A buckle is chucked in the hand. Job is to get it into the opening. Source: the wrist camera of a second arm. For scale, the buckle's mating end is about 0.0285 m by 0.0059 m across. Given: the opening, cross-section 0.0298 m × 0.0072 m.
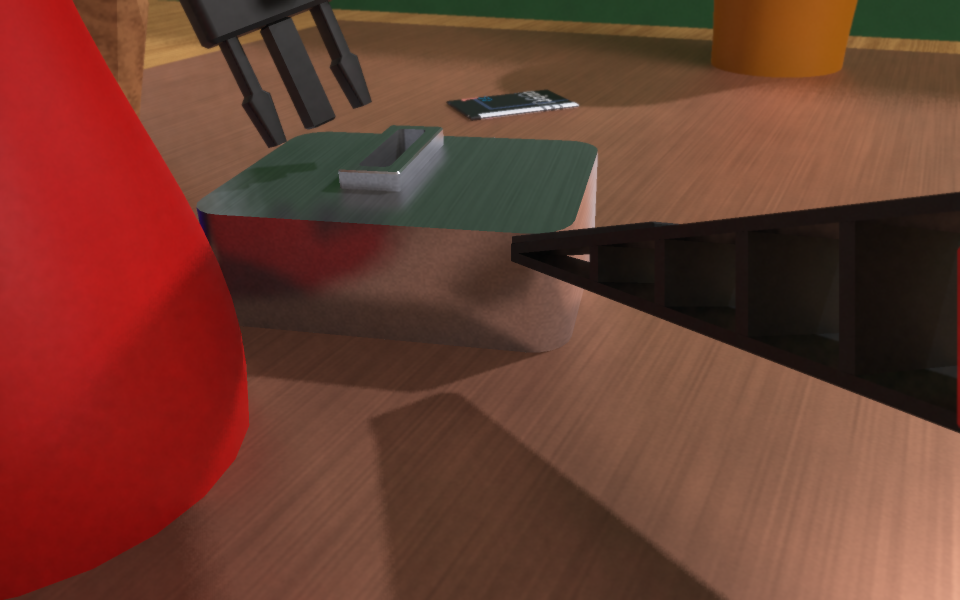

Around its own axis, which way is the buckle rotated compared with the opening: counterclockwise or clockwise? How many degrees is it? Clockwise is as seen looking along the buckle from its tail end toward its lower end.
41° clockwise
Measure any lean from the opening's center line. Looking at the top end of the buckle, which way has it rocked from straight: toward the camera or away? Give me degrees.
Away from the camera, 10°
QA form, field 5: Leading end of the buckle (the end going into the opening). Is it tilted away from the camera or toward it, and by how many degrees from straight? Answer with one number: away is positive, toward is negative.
-10°
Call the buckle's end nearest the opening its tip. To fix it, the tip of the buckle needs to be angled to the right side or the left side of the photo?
It needs to be angled to the left side.
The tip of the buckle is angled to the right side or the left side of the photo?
It is angled to the right side.
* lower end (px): [321, 124]
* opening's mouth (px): [394, 146]
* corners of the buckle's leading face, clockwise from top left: [267, 148], [362, 104], [372, 101], [276, 146]
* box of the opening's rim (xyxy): [357, 128, 427, 167]
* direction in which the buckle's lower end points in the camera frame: [0.37, 0.87, 0.33]
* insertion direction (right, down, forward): [0.03, 0.89, 0.46]
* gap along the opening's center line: 5.9 mm
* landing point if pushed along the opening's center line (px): [324, 150]
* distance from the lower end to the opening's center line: 16.1 mm
